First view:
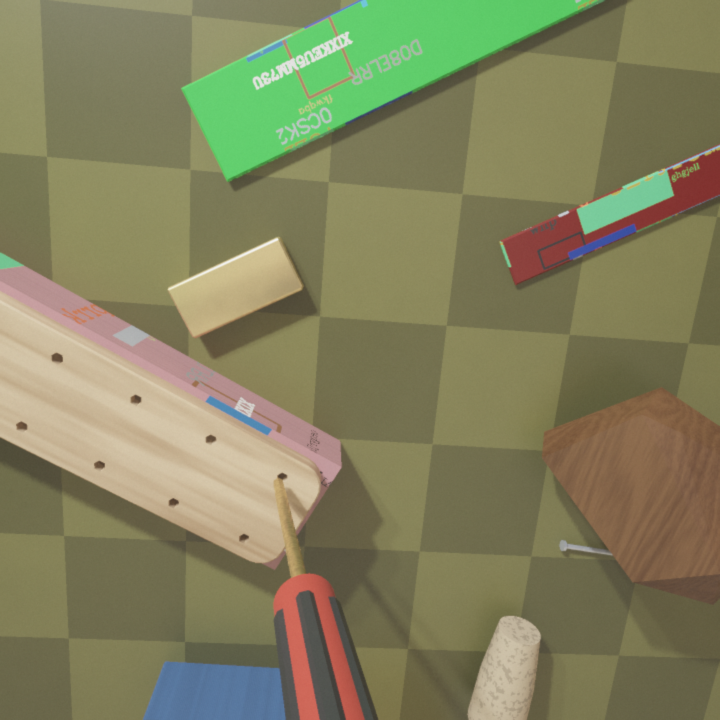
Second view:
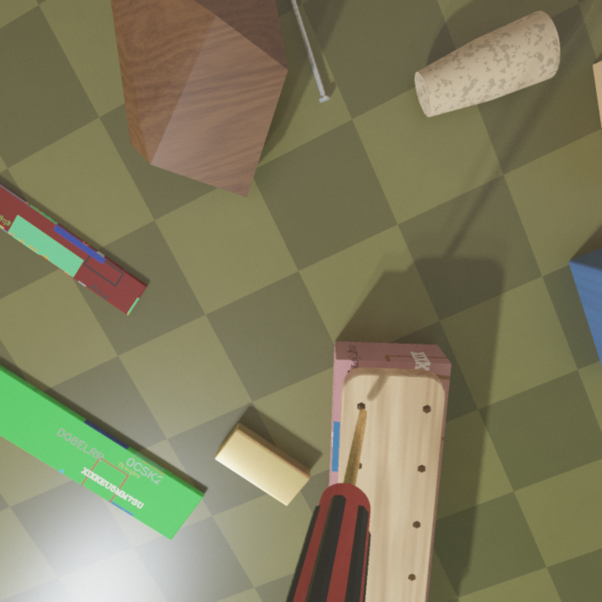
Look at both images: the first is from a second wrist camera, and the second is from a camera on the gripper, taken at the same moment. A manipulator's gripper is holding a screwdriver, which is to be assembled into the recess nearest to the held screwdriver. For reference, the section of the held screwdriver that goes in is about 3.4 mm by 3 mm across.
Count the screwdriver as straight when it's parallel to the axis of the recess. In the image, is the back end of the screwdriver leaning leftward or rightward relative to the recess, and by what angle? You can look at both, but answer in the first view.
Rightward, 8.7°
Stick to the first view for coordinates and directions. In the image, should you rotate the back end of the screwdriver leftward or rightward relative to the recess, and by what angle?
Leftward, 8.7°
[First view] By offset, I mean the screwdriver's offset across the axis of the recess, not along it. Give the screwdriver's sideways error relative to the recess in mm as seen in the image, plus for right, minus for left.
-1 mm
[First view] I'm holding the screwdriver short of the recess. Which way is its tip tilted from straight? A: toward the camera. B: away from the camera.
B
